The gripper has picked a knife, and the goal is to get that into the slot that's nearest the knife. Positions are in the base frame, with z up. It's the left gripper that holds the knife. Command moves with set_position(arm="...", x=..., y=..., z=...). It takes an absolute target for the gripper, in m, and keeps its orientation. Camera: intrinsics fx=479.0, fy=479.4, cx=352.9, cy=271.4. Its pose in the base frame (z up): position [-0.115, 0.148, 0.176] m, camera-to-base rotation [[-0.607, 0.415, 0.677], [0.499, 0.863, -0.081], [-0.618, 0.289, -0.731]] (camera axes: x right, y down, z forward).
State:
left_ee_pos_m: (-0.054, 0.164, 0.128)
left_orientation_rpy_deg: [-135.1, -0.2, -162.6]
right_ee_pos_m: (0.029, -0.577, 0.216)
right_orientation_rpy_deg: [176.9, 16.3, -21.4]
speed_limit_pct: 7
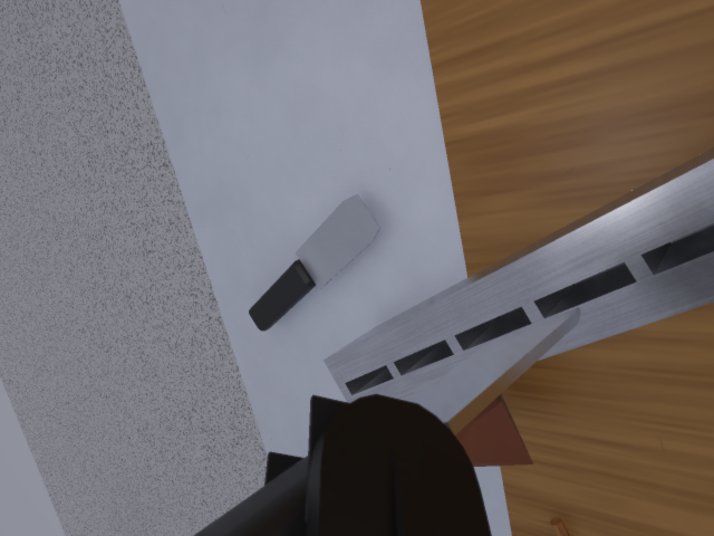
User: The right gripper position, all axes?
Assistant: (0.029, -0.577, 0.216)

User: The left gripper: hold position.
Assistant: set_position(arm="left", x=-0.054, y=0.164, z=0.128)
